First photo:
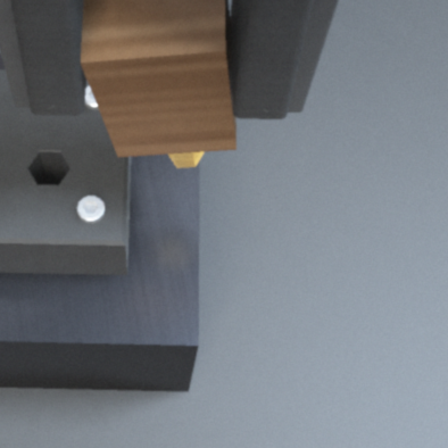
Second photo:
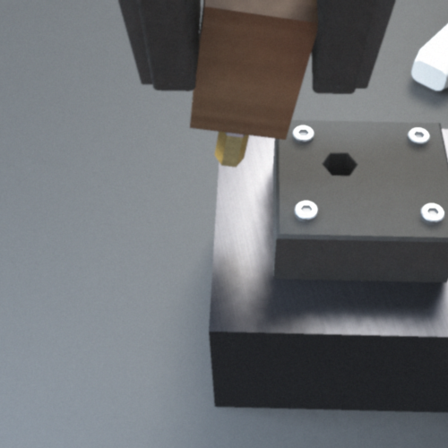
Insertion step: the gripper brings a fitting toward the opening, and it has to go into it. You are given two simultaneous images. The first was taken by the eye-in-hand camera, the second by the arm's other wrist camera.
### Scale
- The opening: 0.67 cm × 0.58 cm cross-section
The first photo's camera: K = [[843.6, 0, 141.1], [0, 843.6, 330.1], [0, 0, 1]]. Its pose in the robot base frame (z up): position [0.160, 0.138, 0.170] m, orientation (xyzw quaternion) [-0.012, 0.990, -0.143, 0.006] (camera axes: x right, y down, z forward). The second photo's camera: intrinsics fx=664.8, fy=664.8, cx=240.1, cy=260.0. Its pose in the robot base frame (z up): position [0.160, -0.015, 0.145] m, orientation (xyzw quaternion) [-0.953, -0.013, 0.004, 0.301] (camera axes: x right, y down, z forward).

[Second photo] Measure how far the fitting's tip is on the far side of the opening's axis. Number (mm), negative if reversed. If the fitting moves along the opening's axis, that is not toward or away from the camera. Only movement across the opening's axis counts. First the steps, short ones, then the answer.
The second photo: tip at (229, 157), opening at (339, 164)
The first photo: tip at (186, 153), opening at (48, 167)
Let g be the gap along the axis, d the offset away from the second photo's camera, and s the offset to the right in the second photo
s ≈ -21.4 mm
In the second photo it looks -2.0 mm out along the axis: 0.69 g + 0.71 d + 0.08 s = -2.0
In the first photo it looks -2.6 mm out along the axis: 0.47 g - 0.83 d + 0.29 s = -2.6
Solving: g = 2.6 mm, d = -2.9 mm
Answer: -2.9
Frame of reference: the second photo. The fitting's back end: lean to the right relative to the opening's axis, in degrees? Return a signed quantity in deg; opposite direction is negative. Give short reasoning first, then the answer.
Tip at (229, 157)
30 mm back along its center line: (256, 22)
If it were straight, that would be at (226, 21)
The difference has a component of 29.2 px to the right
At about 6.44 px/mm, that's 29.2 / 6.44 = 4.5 mm
Its back end leans asin(4.5 / 30) = 9° that way, so its tip points to the left
Answer: 9
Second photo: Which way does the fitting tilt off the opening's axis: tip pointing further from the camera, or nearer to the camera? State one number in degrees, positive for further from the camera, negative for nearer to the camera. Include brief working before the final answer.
If it were straight, the fitting would be seen about 44° from end-on
It's seen about 45° from end-on
Its back end leans 45 - 44 = 1° further from the camera, so its tip points nearer to the camera
Answer: -1
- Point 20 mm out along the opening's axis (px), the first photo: (32, 98)
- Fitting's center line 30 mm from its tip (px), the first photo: (159, 38)
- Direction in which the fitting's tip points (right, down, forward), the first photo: [0.16, 0.27, 0.95]
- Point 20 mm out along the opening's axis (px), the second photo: (354, 83)
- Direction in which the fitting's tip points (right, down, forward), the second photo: [-0.15, 0.58, 0.80]
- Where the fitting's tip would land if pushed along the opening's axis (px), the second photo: (229, 167)
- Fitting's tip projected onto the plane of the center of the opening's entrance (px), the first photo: (185, 162)
